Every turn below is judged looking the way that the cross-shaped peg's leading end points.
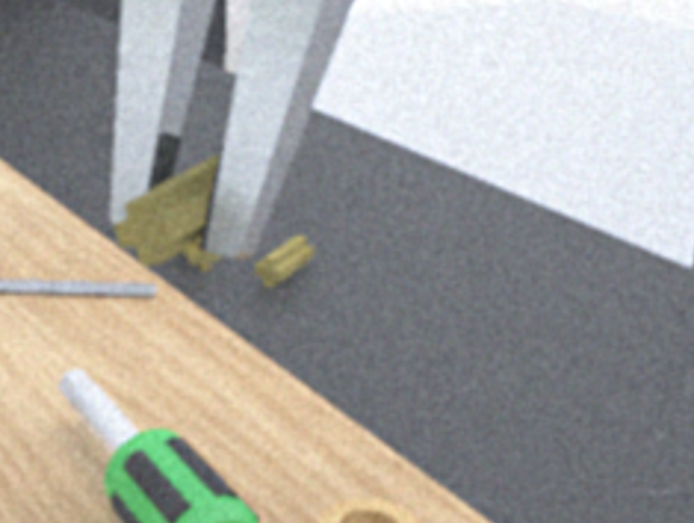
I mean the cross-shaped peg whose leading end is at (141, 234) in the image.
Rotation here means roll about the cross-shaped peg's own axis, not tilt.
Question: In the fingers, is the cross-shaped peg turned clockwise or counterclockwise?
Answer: clockwise
